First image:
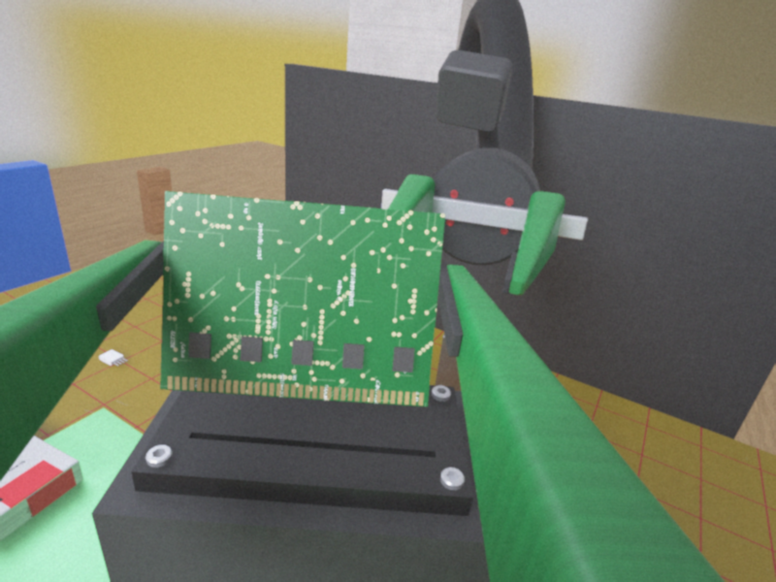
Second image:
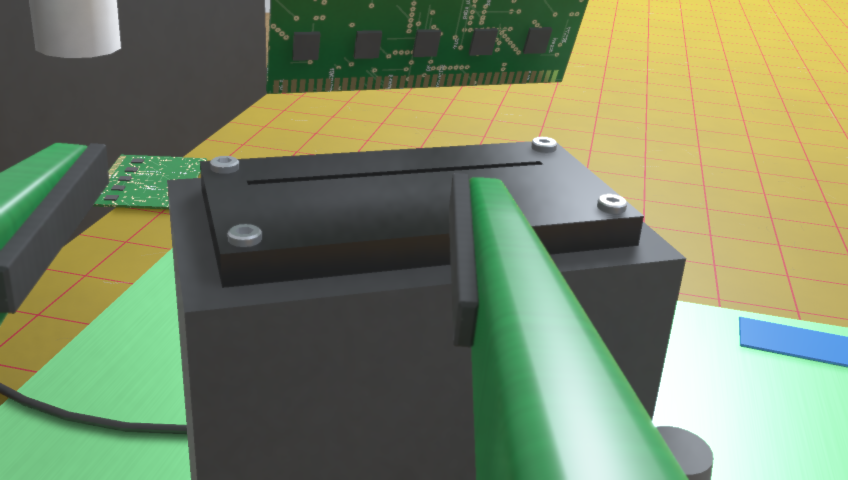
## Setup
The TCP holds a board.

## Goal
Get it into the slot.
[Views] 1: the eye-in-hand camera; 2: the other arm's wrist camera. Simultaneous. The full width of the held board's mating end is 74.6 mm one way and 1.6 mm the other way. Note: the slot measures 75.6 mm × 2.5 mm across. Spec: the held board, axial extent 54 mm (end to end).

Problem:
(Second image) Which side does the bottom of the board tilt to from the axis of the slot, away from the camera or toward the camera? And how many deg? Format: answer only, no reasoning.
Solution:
19° away
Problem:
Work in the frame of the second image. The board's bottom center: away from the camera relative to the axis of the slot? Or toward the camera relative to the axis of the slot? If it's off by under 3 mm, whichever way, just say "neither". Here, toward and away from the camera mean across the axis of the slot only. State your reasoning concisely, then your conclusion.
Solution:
The second image: bottom at [421, 86], slot at [401, 172]
The first image: bottom at [295, 397], slot at [313, 444]
Let g be the gap along the axis, d the offset away from the second image's camera, and s the offset to the right in the second image
s ≈ 3.7 mm
In the second image it looks 20.9 mm out along the axis: 0.92 g + 0.38 d = 20.9
In the first image it looks 12.8 mm out along the axis: 0.71 g - 0.64 d + 0.3 s = 12.8
Solving: g = 20.8 mm, d = 4.8 mm
Final answer: away
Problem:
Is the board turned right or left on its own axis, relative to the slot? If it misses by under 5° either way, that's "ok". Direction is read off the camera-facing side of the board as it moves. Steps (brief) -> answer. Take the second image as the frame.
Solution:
Across its bottom, its midline runs from [273, 92] to [554, 81]
Matched to the slot, that would run from [273, 90] to [555, 82]
So it's rolled about 1° right
Final answer: ok
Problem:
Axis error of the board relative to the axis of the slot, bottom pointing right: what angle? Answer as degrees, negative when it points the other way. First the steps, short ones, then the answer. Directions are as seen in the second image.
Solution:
Bottom at [421, 86]
20 mm back along its center line: [435, 15]
If it were straight, that would be at [425, 3]
The difference has a component of 9.8 px right
At about 4.37 px/mm, that's 9.8 / 4.37 = 2.2 mm
Its tail end leans asin(2.2 / 20) = 6° that way, so its bottom points left
Final answer: -6
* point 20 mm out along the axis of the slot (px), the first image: [315, 393]
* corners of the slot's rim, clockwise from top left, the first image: [193, 432], [432, 451], [433, 457], [190, 438]
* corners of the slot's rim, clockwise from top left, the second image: [249, 180], [537, 161], [541, 164], [250, 184]
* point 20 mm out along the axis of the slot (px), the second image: [405, 94]
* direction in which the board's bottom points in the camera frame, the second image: [-0.17, 0.69, 0.70]
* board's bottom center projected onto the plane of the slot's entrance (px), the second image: [417, 165]
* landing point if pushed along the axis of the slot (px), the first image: [295, 451]
